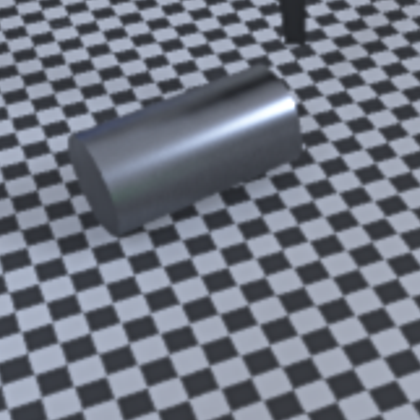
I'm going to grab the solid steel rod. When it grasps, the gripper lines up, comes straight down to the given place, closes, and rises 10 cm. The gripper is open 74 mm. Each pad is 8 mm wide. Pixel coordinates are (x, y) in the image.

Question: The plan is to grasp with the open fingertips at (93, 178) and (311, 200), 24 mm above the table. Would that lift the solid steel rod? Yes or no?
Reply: No
